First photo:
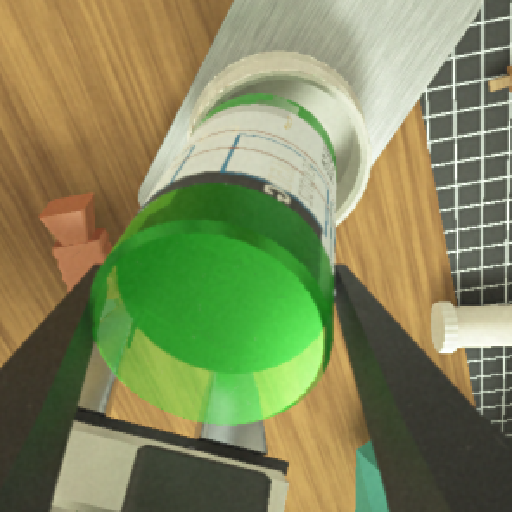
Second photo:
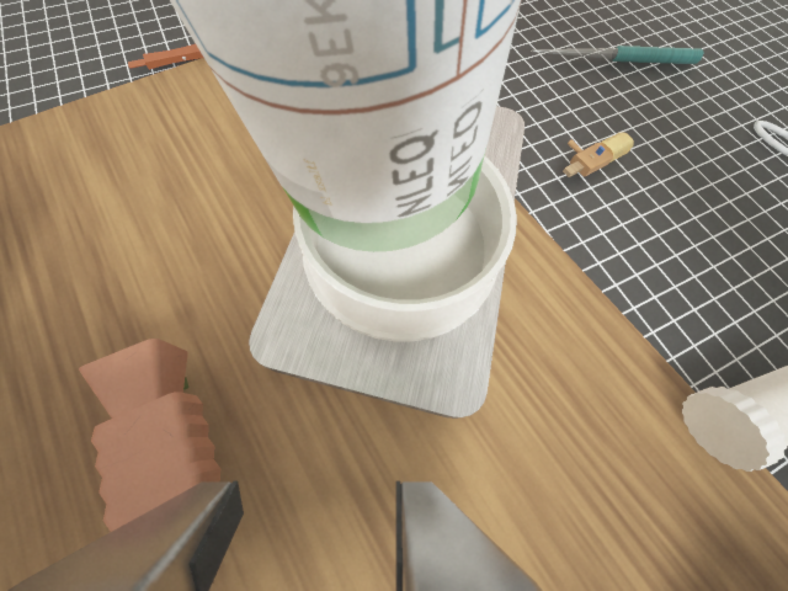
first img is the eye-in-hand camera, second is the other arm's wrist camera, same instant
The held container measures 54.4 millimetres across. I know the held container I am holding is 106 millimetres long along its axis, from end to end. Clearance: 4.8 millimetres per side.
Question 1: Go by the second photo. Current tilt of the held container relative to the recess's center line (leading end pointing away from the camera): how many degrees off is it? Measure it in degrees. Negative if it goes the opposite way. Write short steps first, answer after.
Leading end at (382, 170)
30 mm back along its center line: (367, 71)
If it were straight, that would be at (383, 67)
The difference has a component of 4.6 px towards the camera
At about 3.24 px/mm, that's 4.6 / 3.24 = 1.4 mm
Its rear end leans asin(1.4 / 30) = 3° that way, so its leading end points away from the camera
Answer: 3

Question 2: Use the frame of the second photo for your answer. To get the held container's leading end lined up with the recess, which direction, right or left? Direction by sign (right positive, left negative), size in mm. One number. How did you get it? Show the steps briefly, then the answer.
Leading end at (382, 170), recess at (405, 205)
Gap along the axis ≈ 13.3 mm
Pushed straight in, it lands at (382, 200)
Its miss has a component of 23.5 px left
Scale that way ≈ 3.09 px/mm
Offset = 23.5 / 3.09 = 7.6 mm
Answer: 7.6
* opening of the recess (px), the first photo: (277, 165)
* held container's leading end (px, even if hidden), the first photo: (260, 167)
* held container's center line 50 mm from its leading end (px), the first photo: (241, 225)
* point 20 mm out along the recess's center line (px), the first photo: (279, 183)
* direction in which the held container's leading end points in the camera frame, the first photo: [0.17, -0.49, 0.85]
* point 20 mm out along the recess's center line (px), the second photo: (410, 159)
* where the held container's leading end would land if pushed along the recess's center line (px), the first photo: (260, 155)

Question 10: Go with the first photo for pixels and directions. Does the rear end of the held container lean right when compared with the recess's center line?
no

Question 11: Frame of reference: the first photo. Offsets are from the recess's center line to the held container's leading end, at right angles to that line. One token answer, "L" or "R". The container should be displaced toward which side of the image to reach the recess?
R
